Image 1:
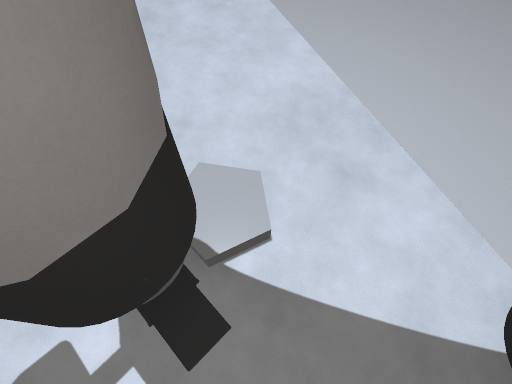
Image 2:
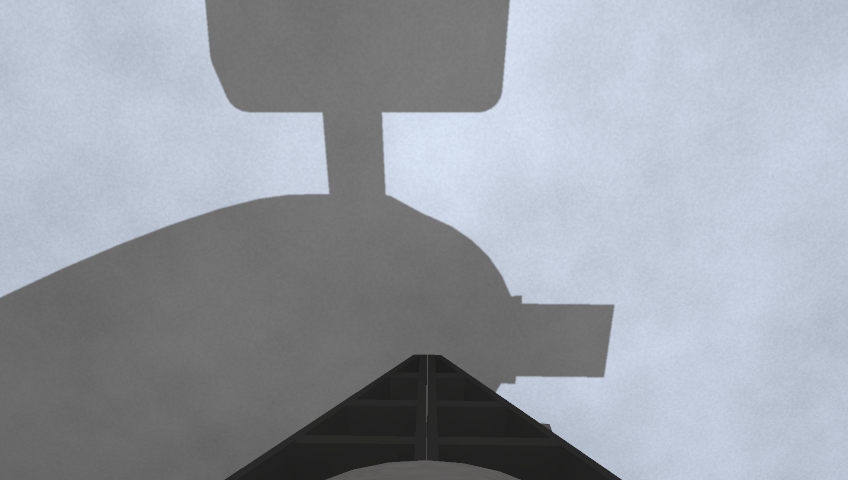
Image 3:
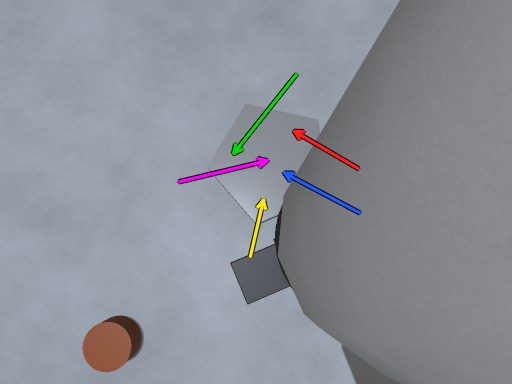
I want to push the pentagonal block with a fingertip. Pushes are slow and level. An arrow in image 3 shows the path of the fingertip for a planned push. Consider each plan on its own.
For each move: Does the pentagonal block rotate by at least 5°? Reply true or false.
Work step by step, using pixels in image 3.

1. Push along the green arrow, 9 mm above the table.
Center of mass: (270, 163)
Path: (296, 74) to (233, 153)
Looking along the push, its line passes 24 mm right of the center of mass.
Pushing on the right turns it counterclockwise.
Answer: true

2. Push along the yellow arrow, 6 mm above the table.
Center of mass: (270, 163)
Path: (250, 256) to (263, 200)
Looking along the push, its line passes 1 mm right of the center of mass.
That leaves almost no lever to turn it.
Answer: false
